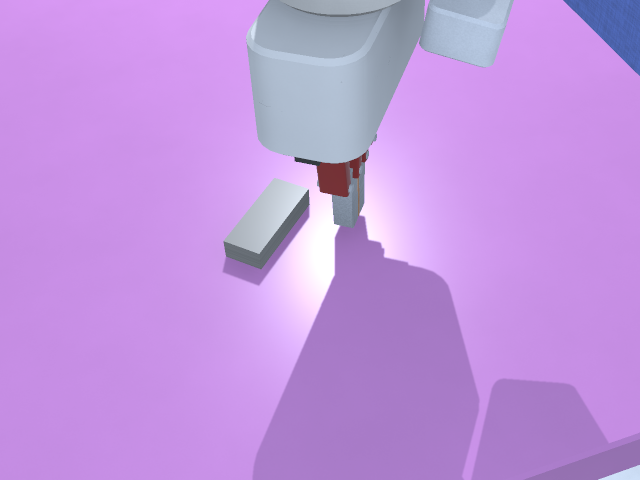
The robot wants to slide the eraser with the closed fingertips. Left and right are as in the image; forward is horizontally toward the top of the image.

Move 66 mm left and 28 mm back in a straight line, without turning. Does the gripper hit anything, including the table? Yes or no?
Yes
